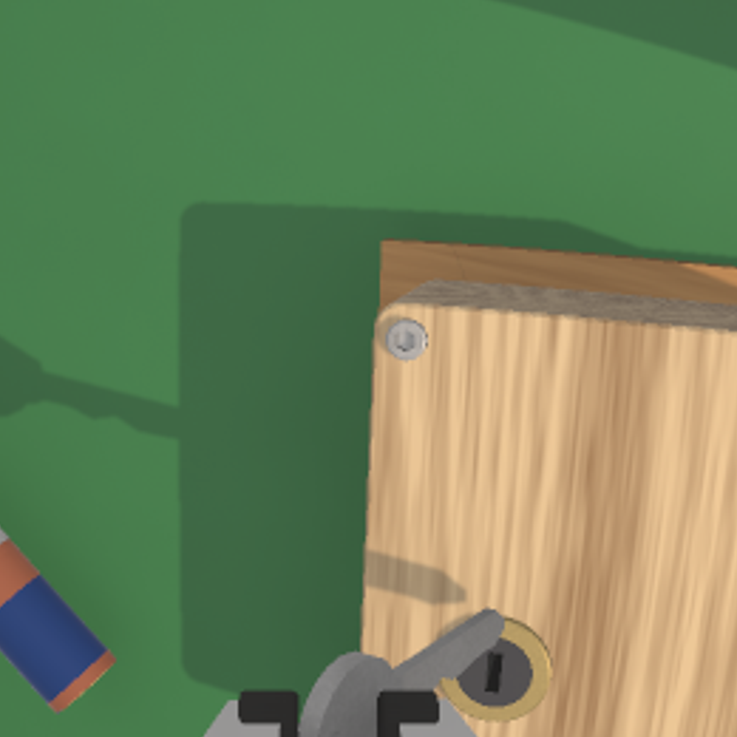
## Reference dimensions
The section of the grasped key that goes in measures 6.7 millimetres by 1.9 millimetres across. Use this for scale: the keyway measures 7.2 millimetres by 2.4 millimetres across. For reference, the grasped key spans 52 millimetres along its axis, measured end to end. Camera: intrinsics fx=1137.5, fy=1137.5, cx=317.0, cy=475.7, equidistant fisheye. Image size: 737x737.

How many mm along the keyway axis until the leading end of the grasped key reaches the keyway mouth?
4 mm

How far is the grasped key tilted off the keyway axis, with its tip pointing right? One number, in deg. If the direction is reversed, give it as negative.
20.0

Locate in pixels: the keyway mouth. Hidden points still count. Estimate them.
[493, 672]

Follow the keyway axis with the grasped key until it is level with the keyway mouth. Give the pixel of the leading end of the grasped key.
[501, 614]

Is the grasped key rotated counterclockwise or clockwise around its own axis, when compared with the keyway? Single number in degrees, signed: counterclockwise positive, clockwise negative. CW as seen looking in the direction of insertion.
1.6

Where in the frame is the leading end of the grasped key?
[498, 622]

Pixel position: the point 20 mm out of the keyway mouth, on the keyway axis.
[477, 730]

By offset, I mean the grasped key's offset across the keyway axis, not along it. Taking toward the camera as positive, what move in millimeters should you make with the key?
-10 mm

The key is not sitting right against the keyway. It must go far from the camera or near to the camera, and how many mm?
Far from the camera, by 10 mm.

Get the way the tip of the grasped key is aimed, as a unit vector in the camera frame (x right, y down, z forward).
[0.58, -0.21, 0.79]
